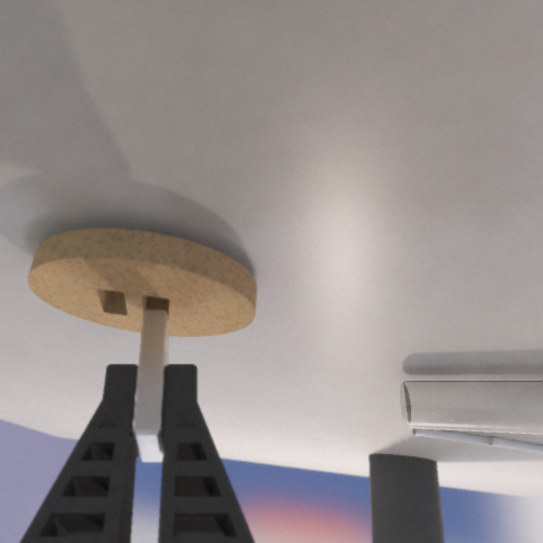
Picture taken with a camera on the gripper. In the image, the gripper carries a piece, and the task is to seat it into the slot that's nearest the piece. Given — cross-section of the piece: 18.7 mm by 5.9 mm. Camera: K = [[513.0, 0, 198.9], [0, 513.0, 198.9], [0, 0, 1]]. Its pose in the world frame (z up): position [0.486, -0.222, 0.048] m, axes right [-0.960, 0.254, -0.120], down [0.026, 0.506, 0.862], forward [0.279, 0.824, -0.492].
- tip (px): [157, 326]
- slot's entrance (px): [155, 309]
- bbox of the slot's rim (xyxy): [142, 294, 169, 321]
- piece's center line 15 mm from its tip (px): [153, 383]
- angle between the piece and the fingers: 0 deg
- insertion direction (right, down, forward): [0.12, -0.86, 0.49]
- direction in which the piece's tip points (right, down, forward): [0.00, -0.73, 0.69]
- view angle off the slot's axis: 73 deg
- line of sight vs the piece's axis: 61 deg
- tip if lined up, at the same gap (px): [153, 322]
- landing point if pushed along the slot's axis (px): [159, 313]
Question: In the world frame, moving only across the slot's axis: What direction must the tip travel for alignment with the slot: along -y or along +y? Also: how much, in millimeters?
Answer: 3.8 mm -y
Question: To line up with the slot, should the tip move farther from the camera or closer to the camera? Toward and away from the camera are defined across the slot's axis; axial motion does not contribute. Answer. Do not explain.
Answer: closer
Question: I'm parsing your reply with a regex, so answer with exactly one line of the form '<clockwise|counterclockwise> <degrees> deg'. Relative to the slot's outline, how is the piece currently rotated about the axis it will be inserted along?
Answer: counterclockwise 5 deg
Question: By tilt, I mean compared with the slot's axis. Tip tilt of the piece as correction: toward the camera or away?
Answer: As correction, the tip should be tilted 15° toward the camera.
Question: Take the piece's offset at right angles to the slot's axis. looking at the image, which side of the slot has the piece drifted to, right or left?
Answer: right
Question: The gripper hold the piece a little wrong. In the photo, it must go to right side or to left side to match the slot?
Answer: Left side
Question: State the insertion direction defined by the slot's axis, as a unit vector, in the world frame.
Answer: [0.00, 0.00, -1.00]
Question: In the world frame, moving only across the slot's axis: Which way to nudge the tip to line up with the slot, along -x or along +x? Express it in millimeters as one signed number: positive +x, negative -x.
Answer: -0.4
